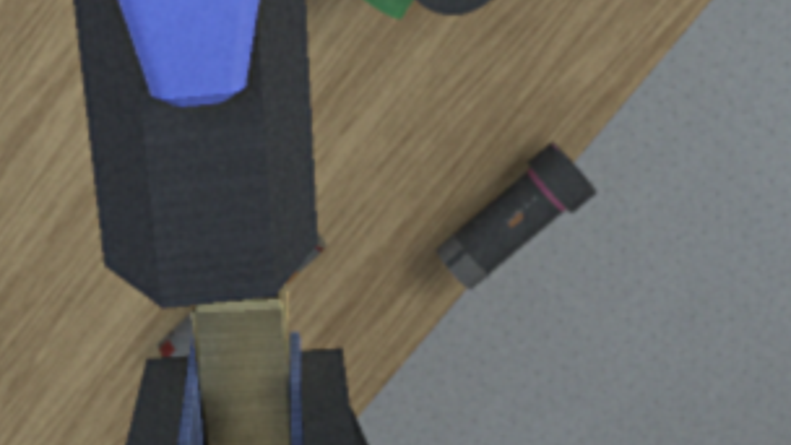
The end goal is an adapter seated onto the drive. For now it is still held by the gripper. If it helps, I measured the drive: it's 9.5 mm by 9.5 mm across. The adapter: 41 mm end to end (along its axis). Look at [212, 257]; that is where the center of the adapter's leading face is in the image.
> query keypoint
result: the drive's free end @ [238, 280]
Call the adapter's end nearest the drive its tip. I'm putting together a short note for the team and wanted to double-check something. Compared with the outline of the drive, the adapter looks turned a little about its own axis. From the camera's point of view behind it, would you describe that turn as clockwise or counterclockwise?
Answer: Counterclockwise
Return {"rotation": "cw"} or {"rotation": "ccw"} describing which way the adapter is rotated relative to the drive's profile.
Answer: {"rotation": "ccw"}
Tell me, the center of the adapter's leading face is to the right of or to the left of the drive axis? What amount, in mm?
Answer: 2.5 mm left
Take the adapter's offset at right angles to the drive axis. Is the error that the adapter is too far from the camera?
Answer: No
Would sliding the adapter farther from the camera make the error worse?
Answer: No
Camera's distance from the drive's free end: 15.0 cm
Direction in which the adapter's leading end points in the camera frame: [0.05, 0.92, 0.39]
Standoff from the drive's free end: 3.5 mm
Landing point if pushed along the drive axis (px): [214, 287]
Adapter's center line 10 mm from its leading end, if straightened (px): [204, 167]
